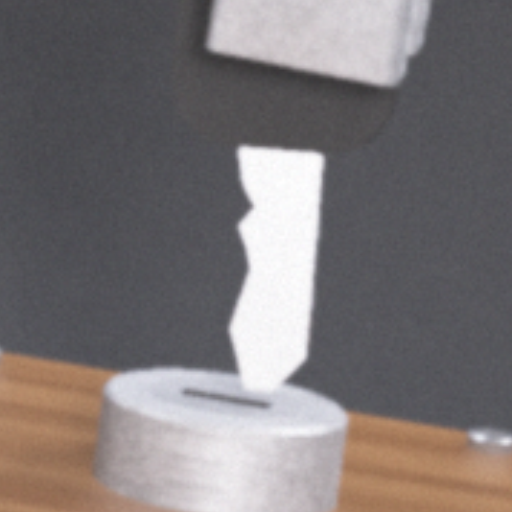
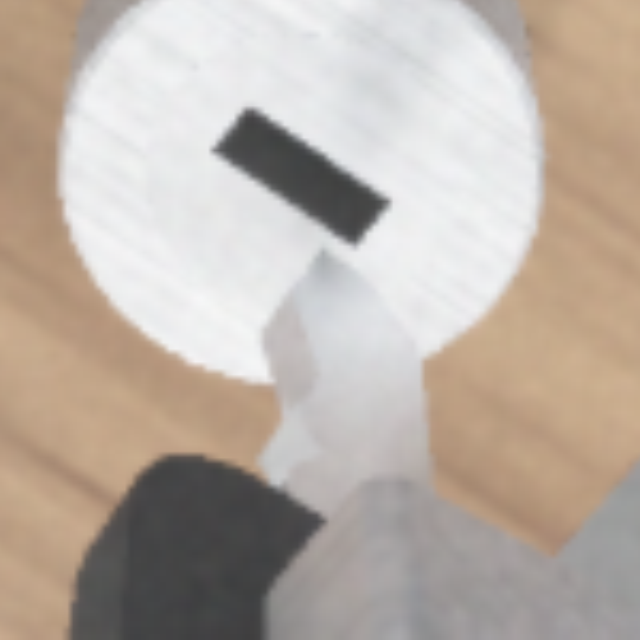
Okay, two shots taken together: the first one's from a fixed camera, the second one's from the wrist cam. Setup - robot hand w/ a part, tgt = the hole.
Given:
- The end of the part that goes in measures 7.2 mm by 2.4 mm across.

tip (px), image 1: (259, 388)
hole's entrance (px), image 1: (226, 398)
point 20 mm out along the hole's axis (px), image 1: (257, 163)
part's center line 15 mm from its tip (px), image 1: (274, 206)
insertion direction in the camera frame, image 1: [-0.13, 0.98, 0.17]
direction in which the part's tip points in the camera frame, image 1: [-0.08, 0.99, 0.06]
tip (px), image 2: (327, 284)
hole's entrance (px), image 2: (301, 175)
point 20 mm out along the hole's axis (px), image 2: (304, 517)
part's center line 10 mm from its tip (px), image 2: (332, 421)
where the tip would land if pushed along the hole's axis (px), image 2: (327, 256)
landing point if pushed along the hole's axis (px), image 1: (256, 410)
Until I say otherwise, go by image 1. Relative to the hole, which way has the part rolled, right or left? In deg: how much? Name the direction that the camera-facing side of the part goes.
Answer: 3 degrees right
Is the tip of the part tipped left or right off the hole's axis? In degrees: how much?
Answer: 3 degrees right
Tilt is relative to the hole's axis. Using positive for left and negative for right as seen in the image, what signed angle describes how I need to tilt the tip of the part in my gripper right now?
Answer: 3°
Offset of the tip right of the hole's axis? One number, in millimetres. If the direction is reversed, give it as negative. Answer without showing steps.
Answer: 2.6
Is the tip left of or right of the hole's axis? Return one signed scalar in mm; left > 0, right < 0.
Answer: -2.6
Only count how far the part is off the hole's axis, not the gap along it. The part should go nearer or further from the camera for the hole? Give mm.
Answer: Further, 2.9 mm.
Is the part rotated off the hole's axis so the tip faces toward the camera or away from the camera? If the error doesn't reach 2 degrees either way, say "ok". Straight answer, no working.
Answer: toward
